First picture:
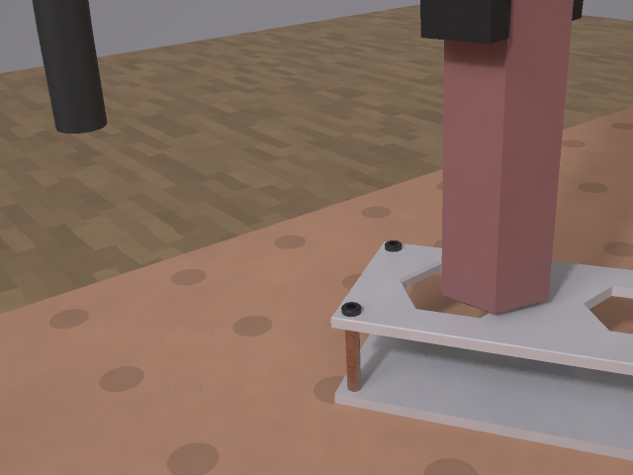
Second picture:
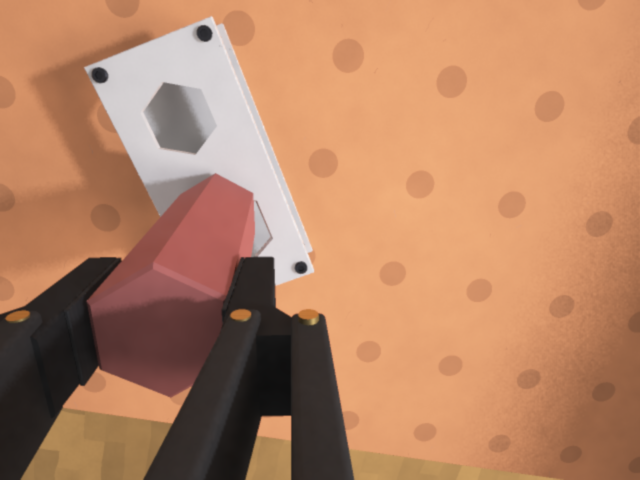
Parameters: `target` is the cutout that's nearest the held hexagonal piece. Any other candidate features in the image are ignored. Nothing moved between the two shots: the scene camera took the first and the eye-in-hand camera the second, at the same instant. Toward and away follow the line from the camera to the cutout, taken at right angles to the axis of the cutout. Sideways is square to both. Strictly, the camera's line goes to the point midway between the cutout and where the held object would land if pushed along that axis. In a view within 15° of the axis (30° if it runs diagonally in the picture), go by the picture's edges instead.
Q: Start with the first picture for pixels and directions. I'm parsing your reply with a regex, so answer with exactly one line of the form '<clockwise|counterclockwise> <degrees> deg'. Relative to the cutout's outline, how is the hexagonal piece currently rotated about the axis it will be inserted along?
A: clockwise 20 deg

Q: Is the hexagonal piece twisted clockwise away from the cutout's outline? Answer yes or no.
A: Yes

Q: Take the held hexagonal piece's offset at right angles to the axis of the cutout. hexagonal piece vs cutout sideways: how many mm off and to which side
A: 12.1 mm, right

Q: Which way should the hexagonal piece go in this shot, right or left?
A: It should go left.

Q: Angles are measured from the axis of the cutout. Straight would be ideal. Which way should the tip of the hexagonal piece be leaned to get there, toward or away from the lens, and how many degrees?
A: Toward the lens, 2°

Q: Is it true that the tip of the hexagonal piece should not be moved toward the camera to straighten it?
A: No

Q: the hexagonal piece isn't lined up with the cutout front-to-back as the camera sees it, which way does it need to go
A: back, away from the camera

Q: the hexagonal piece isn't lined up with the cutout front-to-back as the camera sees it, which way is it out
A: forward, toward the camera
